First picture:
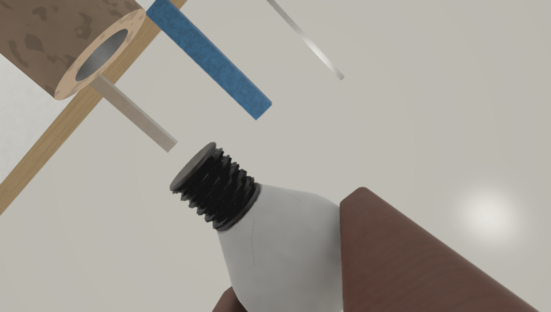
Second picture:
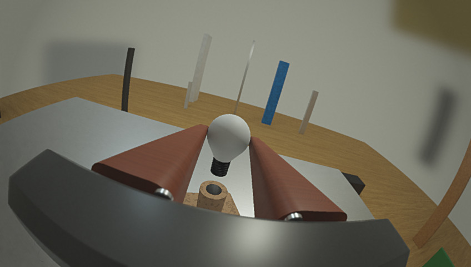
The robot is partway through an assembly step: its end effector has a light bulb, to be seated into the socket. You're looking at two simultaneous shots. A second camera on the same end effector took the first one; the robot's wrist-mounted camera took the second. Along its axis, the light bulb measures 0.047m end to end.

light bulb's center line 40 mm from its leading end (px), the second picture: (231, 125)
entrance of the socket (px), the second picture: (213, 189)

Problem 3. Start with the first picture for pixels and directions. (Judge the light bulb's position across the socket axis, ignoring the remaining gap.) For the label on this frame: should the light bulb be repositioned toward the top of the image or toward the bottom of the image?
Top

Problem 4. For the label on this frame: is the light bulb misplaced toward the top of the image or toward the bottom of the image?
Bottom
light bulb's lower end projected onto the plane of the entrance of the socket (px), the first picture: (76, 64)
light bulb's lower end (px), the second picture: (218, 172)
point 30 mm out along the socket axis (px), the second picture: (220, 163)
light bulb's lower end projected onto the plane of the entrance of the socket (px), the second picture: (212, 197)
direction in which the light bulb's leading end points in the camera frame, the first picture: [-0.69, -0.68, -0.26]
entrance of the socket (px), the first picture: (102, 55)

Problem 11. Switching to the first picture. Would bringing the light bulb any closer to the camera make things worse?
Yes
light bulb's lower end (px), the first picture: (191, 164)
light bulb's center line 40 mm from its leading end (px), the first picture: (319, 279)
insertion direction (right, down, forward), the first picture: [-0.70, -0.67, -0.25]
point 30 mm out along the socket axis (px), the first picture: (206, 148)

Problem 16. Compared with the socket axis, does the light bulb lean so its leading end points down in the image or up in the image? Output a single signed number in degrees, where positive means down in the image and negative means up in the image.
-0.9

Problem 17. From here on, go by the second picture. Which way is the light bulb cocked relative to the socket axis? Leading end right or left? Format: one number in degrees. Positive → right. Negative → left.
-1.1

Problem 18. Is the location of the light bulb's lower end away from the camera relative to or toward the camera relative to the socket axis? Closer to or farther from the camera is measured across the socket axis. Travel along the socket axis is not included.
toward

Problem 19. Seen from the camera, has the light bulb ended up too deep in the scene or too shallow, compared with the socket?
Too shallow
